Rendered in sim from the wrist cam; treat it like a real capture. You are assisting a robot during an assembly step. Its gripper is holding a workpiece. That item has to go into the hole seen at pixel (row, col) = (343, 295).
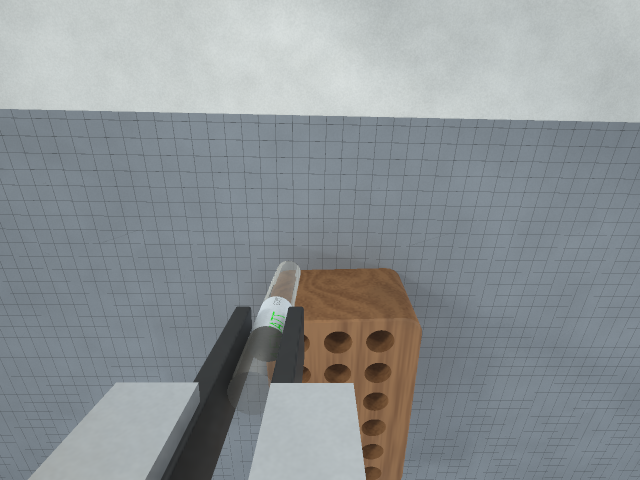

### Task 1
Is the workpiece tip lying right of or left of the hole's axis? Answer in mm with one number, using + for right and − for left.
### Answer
-5.8
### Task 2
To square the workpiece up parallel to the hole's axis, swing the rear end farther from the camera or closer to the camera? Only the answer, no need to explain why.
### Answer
farther
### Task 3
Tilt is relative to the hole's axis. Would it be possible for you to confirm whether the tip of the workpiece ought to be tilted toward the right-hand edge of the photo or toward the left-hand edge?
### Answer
It ought to be tilted toward the left-hand edge.
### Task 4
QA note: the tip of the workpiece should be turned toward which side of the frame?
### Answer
Left
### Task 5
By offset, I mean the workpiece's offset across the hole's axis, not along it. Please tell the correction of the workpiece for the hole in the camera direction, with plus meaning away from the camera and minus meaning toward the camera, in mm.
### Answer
+44.4 mm
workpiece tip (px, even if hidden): [288, 271]
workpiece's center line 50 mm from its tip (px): [273, 321]
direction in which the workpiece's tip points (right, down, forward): [0.01, -0.23, 0.97]
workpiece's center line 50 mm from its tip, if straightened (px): [280, 350]
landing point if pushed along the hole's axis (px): [289, 267]
